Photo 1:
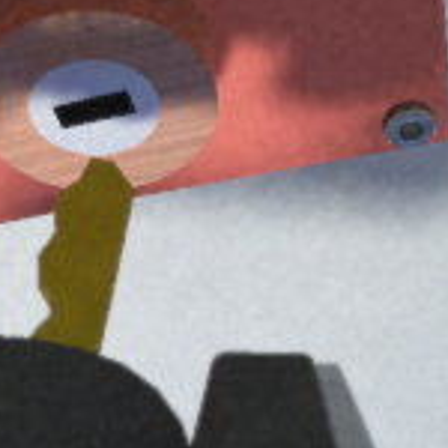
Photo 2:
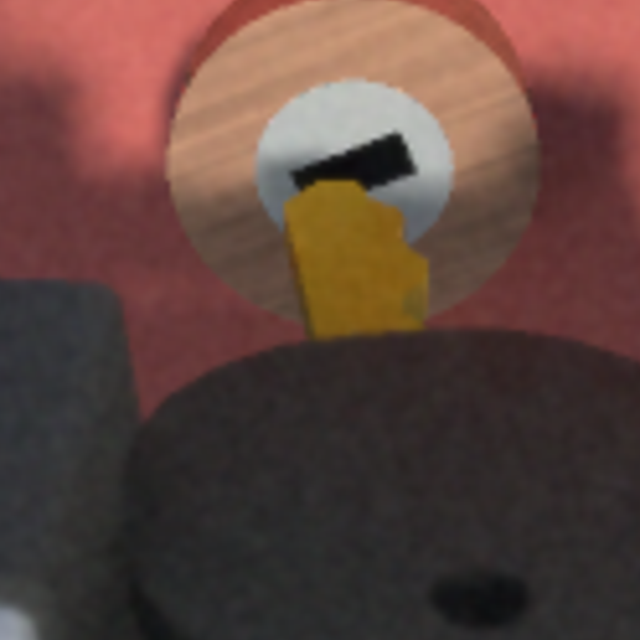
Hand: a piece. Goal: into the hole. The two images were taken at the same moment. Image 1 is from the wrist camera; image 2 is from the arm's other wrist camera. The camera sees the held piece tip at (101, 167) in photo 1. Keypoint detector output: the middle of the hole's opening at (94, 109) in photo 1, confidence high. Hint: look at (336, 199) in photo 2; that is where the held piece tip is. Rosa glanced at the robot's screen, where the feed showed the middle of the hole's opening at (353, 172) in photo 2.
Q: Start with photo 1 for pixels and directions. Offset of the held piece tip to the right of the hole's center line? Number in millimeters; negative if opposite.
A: +1

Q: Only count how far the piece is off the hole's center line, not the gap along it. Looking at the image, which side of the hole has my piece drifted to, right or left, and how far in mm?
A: Right, 1 mm

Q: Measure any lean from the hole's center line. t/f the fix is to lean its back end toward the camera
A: true

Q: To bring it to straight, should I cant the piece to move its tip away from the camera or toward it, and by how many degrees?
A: Tip away from the camera, 3°

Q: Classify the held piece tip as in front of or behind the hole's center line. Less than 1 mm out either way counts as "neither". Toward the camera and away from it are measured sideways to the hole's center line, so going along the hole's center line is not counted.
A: Behind

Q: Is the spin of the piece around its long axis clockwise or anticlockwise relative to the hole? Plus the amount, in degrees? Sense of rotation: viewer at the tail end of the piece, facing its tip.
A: Clockwise, 23 degrees

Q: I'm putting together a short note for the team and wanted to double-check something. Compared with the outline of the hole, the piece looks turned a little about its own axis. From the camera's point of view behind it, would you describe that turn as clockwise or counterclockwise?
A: Clockwise
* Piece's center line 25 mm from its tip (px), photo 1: (44, 396)
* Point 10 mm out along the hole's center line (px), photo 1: (91, 182)
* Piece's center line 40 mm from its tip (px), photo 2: (466, 593)
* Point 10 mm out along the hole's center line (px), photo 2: (351, 243)
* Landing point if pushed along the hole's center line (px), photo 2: (339, 154)
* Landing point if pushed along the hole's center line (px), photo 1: (102, 119)
